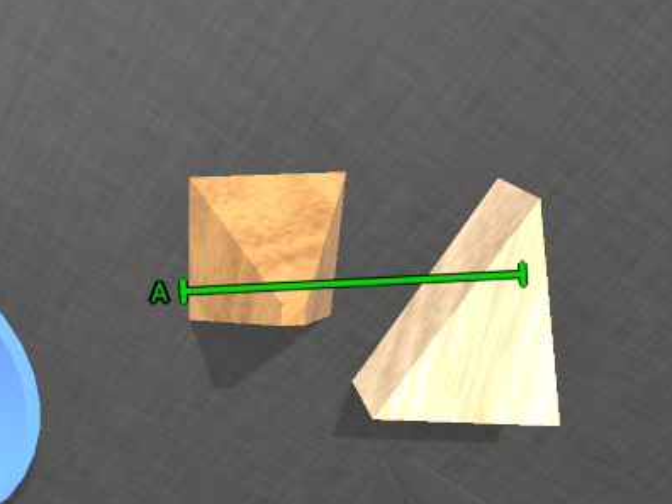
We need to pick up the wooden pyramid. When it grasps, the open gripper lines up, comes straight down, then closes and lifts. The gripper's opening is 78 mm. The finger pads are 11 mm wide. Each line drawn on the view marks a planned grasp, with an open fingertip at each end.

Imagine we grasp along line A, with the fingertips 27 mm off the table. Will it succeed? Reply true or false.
true
